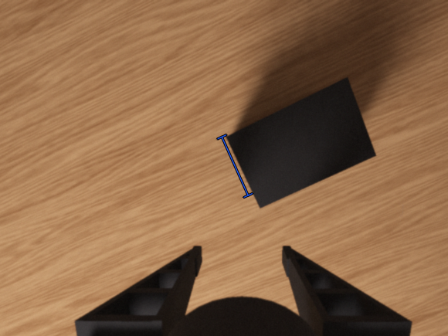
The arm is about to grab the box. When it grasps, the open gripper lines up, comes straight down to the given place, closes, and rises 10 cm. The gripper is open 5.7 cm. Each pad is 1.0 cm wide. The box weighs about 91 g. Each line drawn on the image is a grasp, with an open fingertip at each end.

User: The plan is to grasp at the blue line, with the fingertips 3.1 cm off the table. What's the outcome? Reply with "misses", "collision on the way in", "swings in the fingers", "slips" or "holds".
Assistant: collision on the way in
